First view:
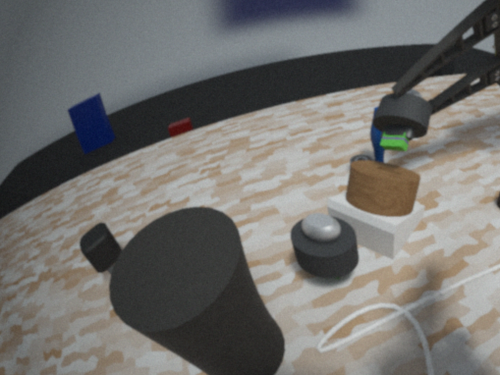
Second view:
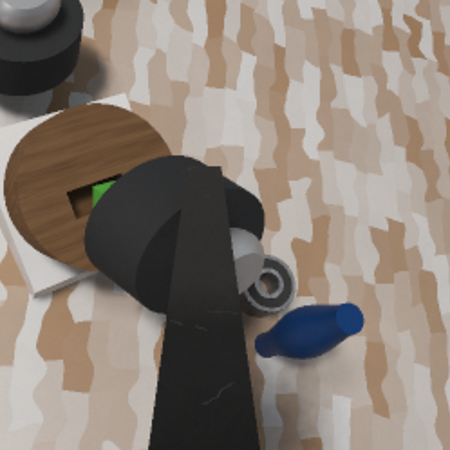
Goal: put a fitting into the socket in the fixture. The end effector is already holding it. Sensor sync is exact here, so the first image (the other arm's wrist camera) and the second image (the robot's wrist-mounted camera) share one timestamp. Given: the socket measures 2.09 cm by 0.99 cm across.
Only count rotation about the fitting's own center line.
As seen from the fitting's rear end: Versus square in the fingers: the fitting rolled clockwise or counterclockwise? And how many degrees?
8.1° clockwise
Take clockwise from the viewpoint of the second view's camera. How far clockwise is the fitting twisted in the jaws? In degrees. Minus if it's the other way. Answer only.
8.1
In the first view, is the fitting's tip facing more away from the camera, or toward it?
Toward
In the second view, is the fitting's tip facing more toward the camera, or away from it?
Away
